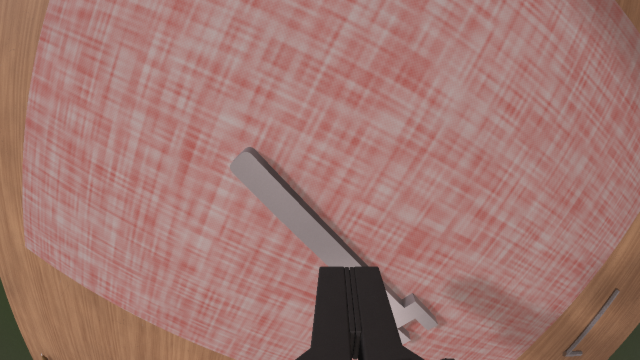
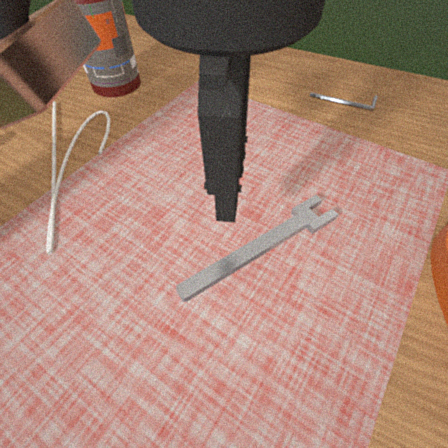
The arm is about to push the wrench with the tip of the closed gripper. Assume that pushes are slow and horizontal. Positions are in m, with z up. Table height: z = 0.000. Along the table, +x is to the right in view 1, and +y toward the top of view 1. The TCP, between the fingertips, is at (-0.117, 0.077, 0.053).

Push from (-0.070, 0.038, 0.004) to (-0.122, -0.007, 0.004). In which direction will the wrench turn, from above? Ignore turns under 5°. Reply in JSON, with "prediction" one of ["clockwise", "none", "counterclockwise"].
{"prediction": "clockwise"}
